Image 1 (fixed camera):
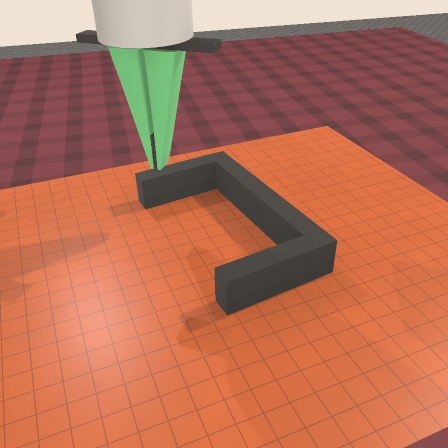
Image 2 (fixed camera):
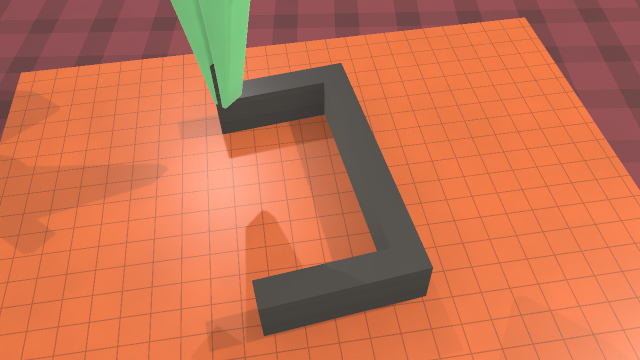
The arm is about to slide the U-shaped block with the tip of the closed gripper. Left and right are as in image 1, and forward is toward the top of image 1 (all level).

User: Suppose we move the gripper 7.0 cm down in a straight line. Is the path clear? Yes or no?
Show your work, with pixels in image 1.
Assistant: Path of the gripper's tip: (159, 166) to (167, 237)
Height above the table: 5.5 cm to -1.6 cm
After 5.5 cm, a finger hits the table at (170, 218).
Answer: No
